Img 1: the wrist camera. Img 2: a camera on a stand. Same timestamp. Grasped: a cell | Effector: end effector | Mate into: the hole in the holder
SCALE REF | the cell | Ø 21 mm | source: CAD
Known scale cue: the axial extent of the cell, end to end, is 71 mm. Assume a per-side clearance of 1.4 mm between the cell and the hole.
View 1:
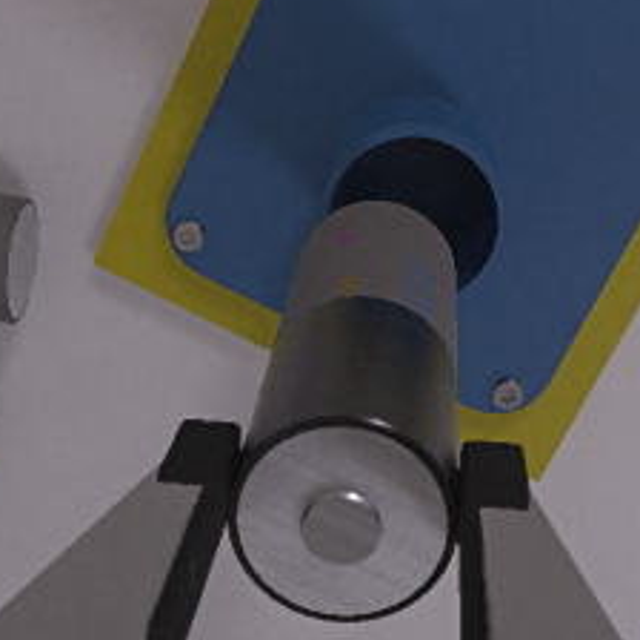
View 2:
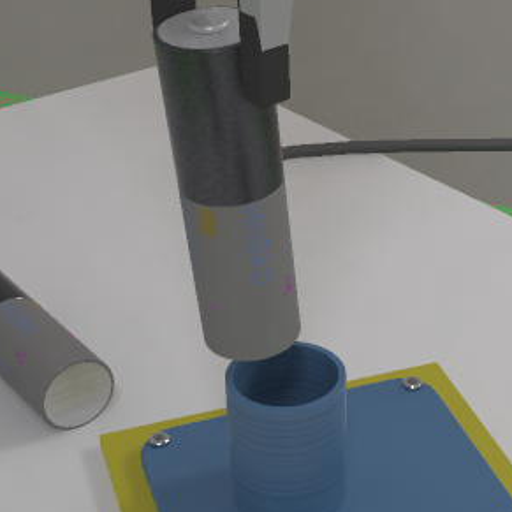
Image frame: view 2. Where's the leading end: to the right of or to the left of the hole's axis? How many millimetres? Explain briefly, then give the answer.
Leading end at [252, 332], hole at [285, 374]
Gap along the axis ≈ 11.7 mm
Pushed straight in, it lands at [254, 376]
Its miss has a component of 30.8 px to the left
Scale that way ≈ 4.53 px/mm
Offset = 30.8 / 4.53 = 6.8 mm
So: Left, 6.8 mm

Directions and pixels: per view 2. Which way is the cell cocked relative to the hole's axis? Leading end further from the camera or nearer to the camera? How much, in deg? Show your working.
If it were straight, the cell would be seen about 57° from end-on
It's seen about 54° from end-on
Its back end leans 57 - 54 = 3° nearer to the camera, so its leading end points further from the camera
So: Further, 3°

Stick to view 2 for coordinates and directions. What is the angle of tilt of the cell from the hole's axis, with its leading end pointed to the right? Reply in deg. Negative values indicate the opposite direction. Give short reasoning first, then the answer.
Leading end at [252, 332]
50 mm back along its center line: [223, 125]
If it were straight, that would be at [241, 118]
The difference has a component of 17.9 px to the left
At about 5.23 px/mm, that's 17.9 / 5.23 = 3.4 mm
Its back end leans asin(3.4 / 50) = 4° that way, so its leading end points to the right
So: 4
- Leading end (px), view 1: [376, 276]
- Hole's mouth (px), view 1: [413, 222]
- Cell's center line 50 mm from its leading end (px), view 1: [354, 431]
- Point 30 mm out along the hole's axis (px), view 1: [409, 271]
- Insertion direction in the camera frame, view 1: [0.07, -0.30, 0.95]
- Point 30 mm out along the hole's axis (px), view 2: [281, 258]
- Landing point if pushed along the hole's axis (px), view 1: [379, 257]
